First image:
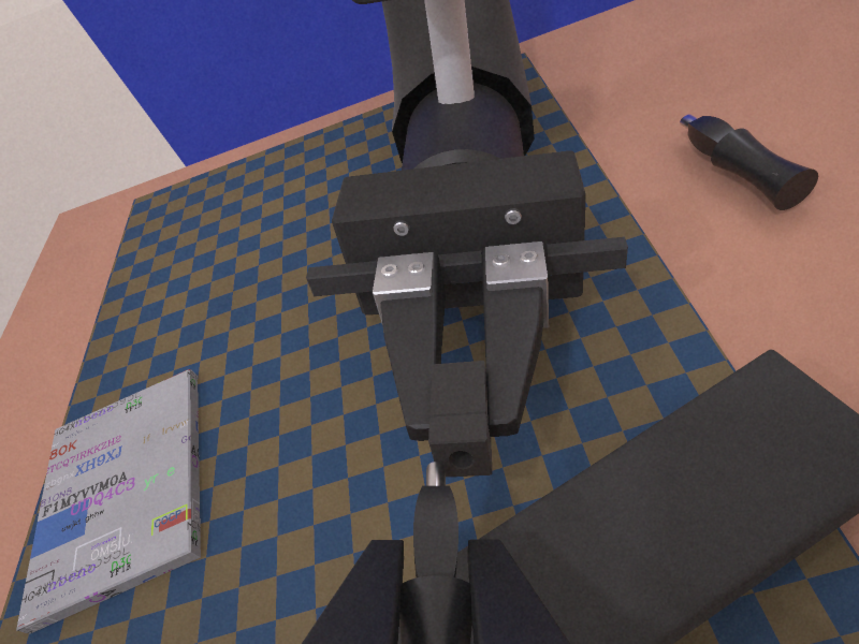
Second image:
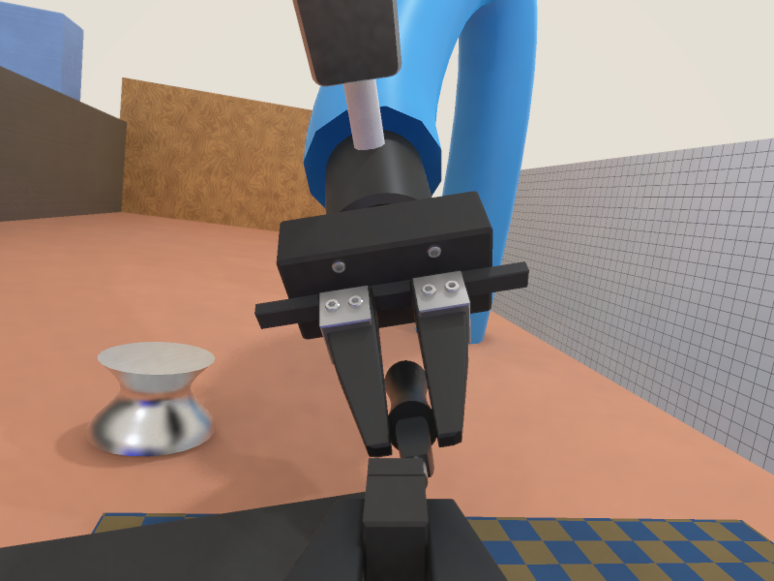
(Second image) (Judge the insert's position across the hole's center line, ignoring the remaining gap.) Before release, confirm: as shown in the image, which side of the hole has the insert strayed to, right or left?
Right

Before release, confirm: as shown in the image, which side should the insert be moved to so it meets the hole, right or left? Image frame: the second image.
Left

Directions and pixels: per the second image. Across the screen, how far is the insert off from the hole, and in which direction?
6.0 mm to the right

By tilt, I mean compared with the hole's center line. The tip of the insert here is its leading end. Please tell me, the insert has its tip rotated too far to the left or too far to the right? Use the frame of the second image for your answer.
Too far to the right.

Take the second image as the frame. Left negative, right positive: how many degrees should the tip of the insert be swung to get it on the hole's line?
-2°

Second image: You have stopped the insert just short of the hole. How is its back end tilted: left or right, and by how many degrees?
Left, 2°
